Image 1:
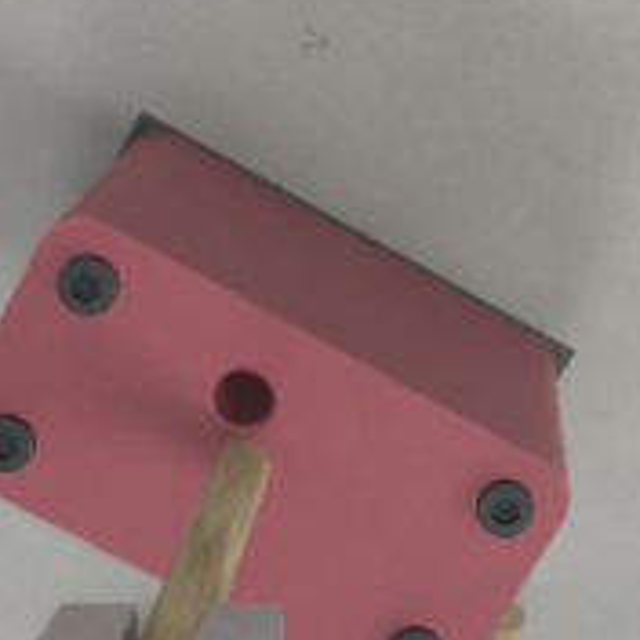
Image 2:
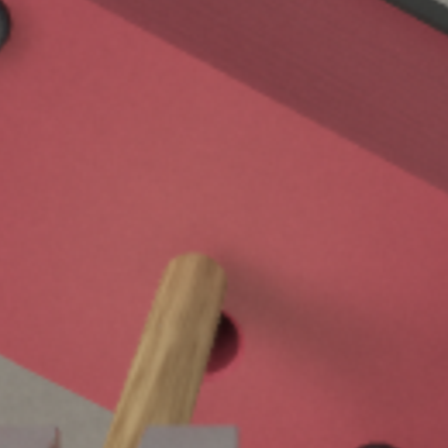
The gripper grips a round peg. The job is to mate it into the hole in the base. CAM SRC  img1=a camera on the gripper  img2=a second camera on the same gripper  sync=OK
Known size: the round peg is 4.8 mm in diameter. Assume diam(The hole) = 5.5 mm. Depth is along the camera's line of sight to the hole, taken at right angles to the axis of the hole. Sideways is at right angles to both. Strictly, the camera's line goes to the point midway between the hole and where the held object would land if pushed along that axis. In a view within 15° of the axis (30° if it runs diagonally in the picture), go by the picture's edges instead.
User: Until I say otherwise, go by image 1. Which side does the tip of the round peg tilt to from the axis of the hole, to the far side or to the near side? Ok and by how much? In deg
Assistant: far side, 1.5°
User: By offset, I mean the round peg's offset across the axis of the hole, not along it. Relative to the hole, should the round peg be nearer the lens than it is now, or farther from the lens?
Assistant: Nearer
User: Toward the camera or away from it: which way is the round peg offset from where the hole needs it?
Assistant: Away
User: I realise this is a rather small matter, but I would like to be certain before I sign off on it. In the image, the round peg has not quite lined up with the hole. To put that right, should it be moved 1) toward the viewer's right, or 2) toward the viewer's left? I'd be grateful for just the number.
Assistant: 2
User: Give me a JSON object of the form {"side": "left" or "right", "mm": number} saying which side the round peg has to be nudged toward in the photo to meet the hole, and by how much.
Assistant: {"side": "left", "mm": 2.2}
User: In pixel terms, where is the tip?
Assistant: x=243, y=465
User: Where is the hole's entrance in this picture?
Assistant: x=242, y=399
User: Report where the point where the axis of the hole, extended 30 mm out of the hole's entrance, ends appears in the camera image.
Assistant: x=192, y=525
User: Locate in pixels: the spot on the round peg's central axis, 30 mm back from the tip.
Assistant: x=194, y=593
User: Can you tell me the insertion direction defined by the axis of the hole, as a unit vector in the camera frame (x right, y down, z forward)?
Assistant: [0.00, -0.32, 0.95]
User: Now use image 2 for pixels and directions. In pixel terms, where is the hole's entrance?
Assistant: x=202, y=343
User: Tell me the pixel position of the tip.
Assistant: x=194, y=283
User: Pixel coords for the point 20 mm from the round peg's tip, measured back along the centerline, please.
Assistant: x=157, y=404
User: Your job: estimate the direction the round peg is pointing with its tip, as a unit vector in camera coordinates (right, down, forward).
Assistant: [0.00, -0.36, 0.93]
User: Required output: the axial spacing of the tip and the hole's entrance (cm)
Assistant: 0.18 cm
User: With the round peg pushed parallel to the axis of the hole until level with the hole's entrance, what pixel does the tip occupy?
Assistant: x=197, y=274
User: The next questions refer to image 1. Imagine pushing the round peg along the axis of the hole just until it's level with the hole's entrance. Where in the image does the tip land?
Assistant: x=246, y=458
